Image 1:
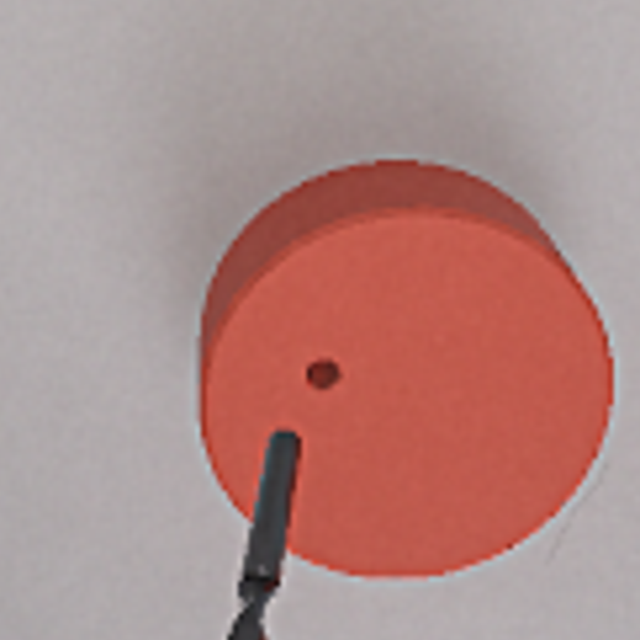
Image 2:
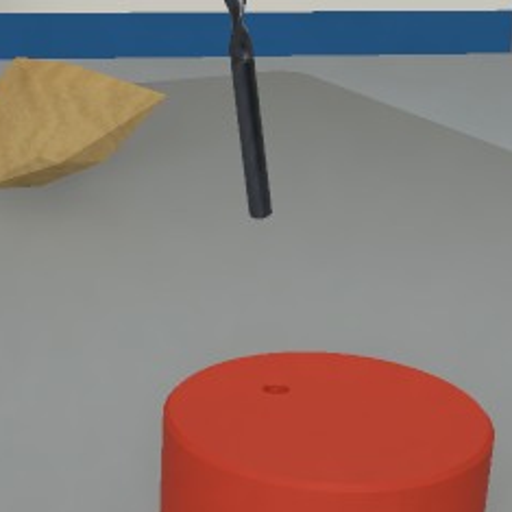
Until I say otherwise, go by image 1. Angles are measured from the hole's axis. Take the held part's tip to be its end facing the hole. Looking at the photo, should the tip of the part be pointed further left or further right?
It should be pointed further left.

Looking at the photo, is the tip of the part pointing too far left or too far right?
It's pointing too far right.

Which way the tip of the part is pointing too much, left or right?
It points too much to the right.

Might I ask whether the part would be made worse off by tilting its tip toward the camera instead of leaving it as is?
Yes

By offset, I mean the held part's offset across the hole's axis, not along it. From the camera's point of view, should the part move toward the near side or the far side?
Toward the far side.

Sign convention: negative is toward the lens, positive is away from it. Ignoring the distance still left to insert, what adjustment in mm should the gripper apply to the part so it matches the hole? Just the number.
5

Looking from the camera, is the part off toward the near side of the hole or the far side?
Near side

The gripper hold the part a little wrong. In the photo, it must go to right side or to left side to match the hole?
Right side
